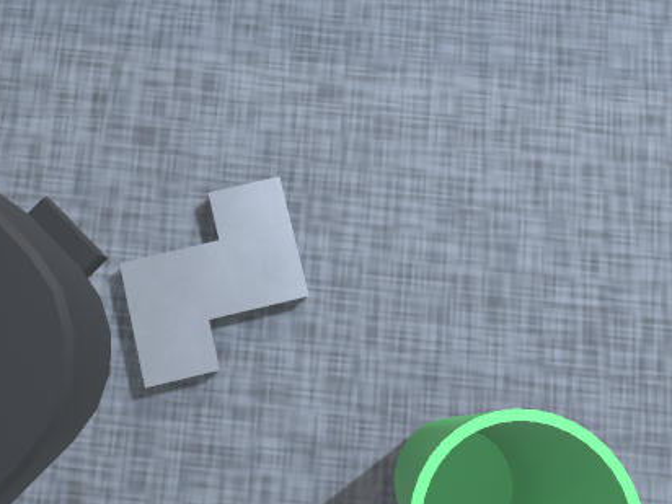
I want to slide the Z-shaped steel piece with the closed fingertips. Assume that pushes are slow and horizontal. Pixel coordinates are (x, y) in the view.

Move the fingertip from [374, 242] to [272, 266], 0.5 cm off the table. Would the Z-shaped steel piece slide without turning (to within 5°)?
Yes

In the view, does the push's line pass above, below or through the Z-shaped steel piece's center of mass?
Through it

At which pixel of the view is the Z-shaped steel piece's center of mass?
[214, 280]
